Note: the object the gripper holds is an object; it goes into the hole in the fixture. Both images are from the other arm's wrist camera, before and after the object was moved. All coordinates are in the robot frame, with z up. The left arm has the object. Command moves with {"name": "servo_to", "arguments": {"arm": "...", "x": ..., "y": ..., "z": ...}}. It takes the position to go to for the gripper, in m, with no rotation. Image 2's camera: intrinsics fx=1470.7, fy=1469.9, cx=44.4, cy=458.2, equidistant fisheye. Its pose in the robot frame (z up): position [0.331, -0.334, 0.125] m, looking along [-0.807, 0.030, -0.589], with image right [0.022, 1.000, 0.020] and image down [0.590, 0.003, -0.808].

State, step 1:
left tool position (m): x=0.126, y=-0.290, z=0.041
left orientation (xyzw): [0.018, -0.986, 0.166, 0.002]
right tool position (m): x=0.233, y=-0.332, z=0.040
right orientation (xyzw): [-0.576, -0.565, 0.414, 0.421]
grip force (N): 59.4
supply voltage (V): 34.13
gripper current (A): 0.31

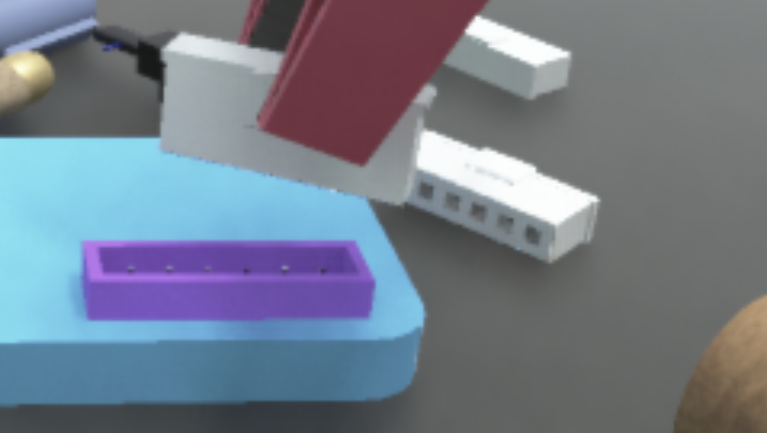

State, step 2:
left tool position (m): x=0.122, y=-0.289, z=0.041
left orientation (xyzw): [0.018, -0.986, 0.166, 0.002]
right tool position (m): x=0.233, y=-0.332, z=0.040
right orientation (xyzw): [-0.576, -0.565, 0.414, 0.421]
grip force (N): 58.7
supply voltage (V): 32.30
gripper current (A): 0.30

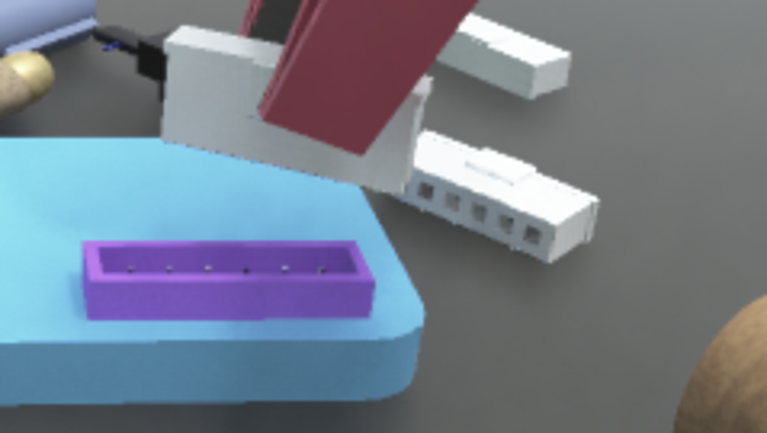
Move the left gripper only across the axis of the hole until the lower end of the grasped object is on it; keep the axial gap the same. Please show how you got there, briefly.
Now at x=0.122, y=-0.289, z=0.041
Move by x=0.013, y=-0.010, z=0.000
x: 0.122 + 0.013 = 0.135
y: -0.289 - 0.010 = -0.299
z: 0.041 + 0.000 = 0.041
=> {"name": "servo_to", "arguments": {"arm": "left", "x": 0.135, "y": -0.299, "z": 0.041}}
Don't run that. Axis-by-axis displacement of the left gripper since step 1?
x=-0.004, y=0.001, z=0.000
